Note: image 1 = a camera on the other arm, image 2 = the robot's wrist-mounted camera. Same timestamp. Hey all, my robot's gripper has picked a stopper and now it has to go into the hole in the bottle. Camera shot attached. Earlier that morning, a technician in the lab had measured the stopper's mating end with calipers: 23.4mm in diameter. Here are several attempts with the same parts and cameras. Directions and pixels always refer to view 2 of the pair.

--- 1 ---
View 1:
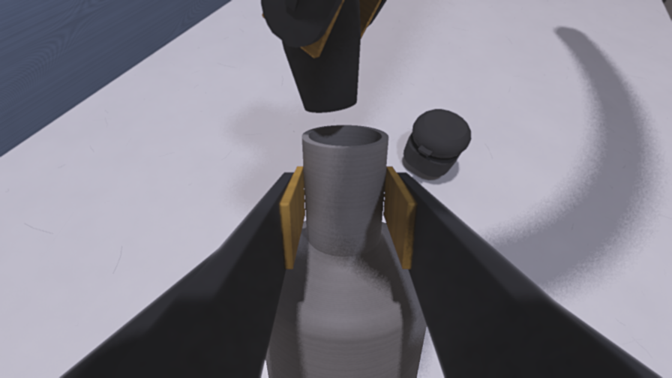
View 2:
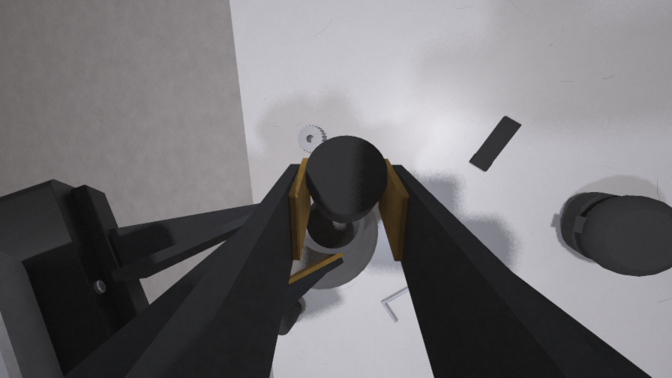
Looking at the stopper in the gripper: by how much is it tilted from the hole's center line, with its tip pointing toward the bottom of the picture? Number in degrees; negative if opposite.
+4
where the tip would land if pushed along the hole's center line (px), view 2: (340, 205)

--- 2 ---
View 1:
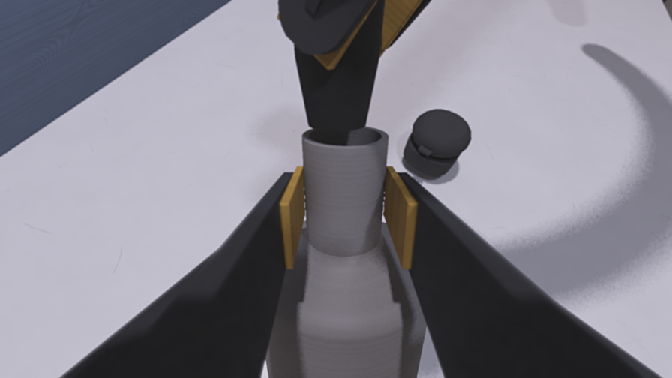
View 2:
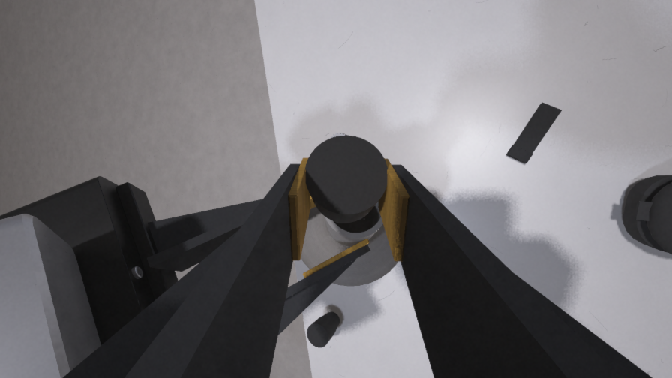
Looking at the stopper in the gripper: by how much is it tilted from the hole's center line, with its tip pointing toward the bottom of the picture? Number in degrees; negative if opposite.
0
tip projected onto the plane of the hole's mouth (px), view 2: (343, 205)

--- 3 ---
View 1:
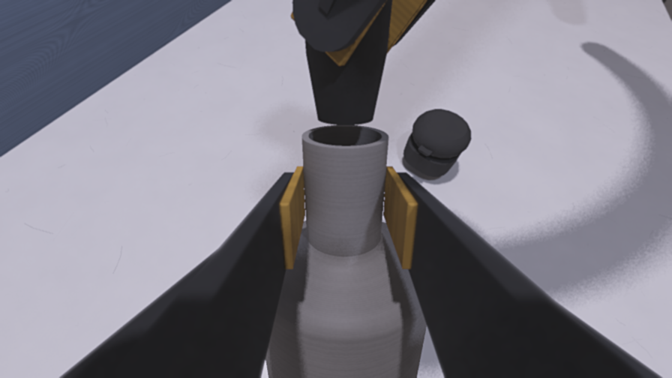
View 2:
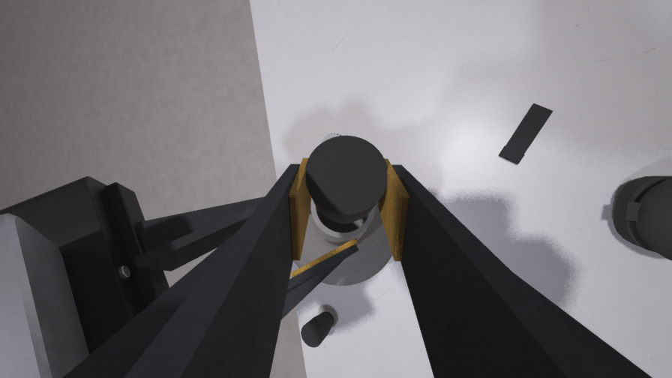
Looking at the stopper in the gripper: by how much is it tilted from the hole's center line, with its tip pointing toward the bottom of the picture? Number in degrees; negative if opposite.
0
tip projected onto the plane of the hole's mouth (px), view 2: (343, 205)
